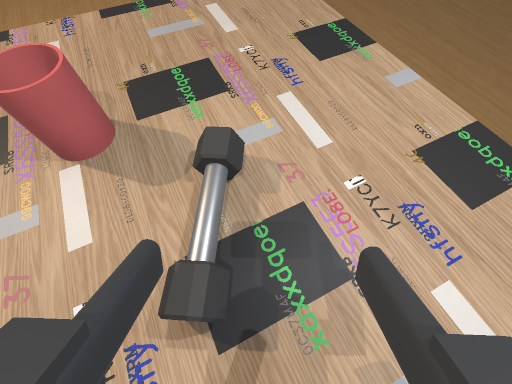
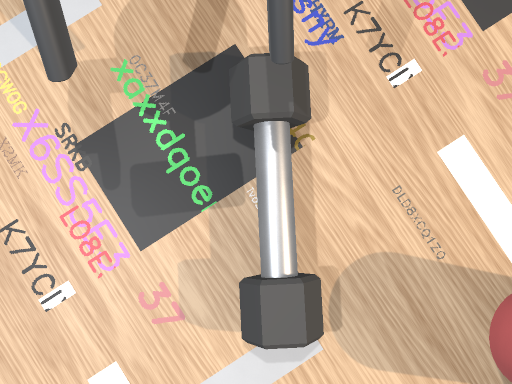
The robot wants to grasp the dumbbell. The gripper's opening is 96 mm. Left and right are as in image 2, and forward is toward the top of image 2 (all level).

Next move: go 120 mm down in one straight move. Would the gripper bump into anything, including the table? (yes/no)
yes
